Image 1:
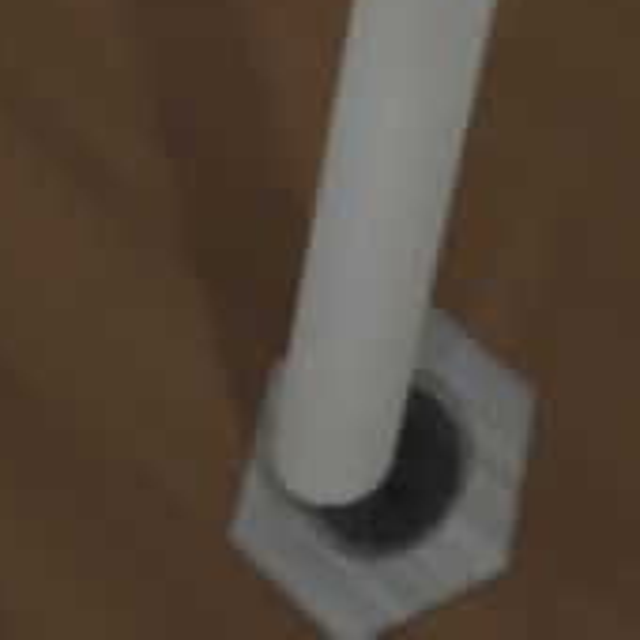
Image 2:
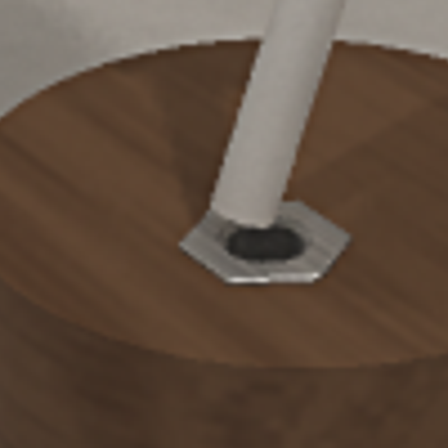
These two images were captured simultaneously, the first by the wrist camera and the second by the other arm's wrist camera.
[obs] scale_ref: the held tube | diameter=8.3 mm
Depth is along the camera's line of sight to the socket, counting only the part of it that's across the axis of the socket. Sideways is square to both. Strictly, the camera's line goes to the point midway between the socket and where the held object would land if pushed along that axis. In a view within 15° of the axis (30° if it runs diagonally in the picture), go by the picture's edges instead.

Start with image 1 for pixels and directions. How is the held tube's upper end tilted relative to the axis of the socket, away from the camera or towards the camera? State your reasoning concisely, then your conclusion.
Tip at (333, 445)
30 mm back along its center line: (396, 137)
If it were straight, that would be at (263, 255)
The difference has a component of 59.8 px away from the camera
At about 15.49 px/mm, that's 59.8 / 15.49 = 3.9 mm
Its upper end leans asin(3.9 / 30) = 7° that way, so its tip points towards the camera
So: away

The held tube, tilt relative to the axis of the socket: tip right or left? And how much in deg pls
left, 19 degrees

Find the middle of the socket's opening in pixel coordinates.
(385, 459)

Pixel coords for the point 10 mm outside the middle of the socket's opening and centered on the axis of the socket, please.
(367, 403)

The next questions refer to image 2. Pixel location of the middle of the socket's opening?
(265, 238)

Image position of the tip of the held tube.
(241, 213)

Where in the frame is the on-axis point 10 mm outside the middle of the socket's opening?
(266, 168)

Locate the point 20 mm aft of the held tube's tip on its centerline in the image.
(289, 64)

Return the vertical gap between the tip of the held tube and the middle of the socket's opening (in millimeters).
3.1 mm

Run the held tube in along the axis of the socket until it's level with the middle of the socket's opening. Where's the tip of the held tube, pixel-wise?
(241, 234)

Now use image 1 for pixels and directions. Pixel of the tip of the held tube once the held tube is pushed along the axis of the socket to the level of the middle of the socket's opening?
(339, 461)
